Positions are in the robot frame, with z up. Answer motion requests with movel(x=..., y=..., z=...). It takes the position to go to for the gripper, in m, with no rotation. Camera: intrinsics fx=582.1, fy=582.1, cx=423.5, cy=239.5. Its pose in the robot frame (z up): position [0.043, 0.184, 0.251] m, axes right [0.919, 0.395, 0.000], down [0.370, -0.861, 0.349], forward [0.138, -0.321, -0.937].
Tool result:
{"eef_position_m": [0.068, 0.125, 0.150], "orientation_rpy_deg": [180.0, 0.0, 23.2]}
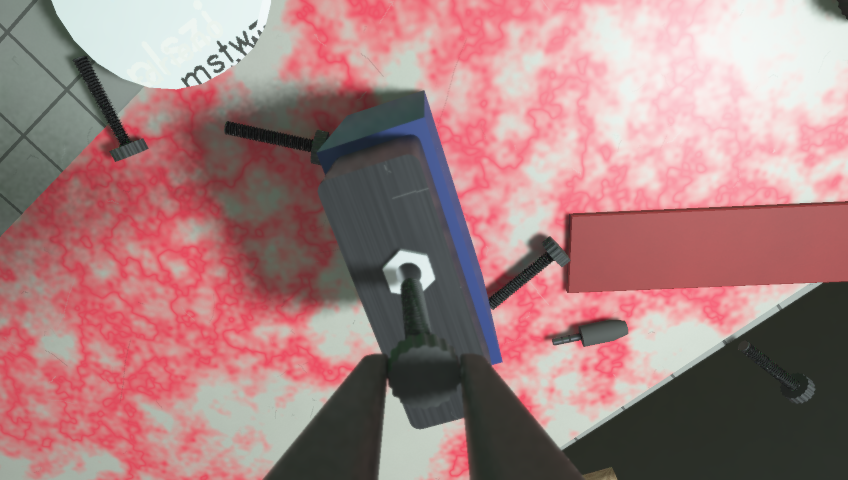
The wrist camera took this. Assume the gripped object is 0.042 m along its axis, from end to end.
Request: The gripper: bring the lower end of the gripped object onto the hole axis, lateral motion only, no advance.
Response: movel(x=0.067, y=0.125, z=0.150)
